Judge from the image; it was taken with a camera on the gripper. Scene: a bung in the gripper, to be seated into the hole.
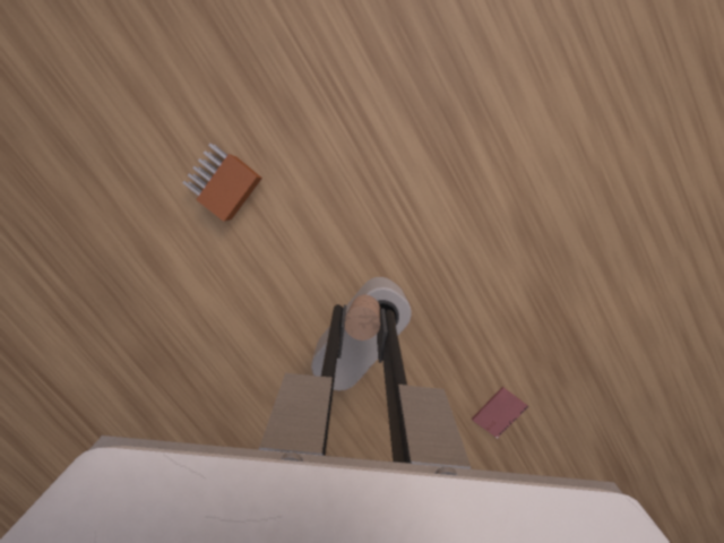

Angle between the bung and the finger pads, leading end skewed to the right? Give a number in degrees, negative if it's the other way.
6
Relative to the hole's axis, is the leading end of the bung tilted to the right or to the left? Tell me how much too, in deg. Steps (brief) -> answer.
Leading end at [365, 308]
20 mm back along its center line: [362, 321]
If it were straight, that would be at [366, 322]
The difference has a component of 4.1 px to the left
At about 2.09 px/mm, that's 4.1 / 2.09 = 2.0 mm
Its rear end leans asin(2.0 / 20) = 6° that way, so its leading end points to the right
Answer: right, 6 degrees
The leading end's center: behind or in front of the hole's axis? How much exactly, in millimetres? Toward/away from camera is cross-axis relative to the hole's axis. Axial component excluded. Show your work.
Leading end at [365, 308], hole at [382, 317]
Gap along the axis ≈ 2.6 mm
Pushed straight in, it lands at [365, 306]
Its miss has a component of 13.2 px toward the viewer
Scale that way ≈ 1.71 px/mm
Offset = 13.2 / 1.71 = 7.7 mm
Answer: in front, 7.7 mm
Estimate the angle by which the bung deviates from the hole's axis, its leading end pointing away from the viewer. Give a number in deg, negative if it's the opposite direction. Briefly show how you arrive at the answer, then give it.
Leading end at [365, 308]
20 mm back along its center line: [362, 321]
If it were straight, that would be at [366, 322]
The difference has a component of 0.9 px toward the viewer
At about 1.96 px/mm, that's 0.9 / 1.96 = 0.5 mm
Its rear end leans asin(0.5 / 20) = 1° that way, so its leading end points away from the viewer
Answer: 1
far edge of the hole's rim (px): [384, 330]
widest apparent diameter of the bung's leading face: 28 px
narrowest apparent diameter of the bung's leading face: 26 px
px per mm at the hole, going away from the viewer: 1.7
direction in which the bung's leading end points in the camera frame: [0.08, -0.22, 0.97]
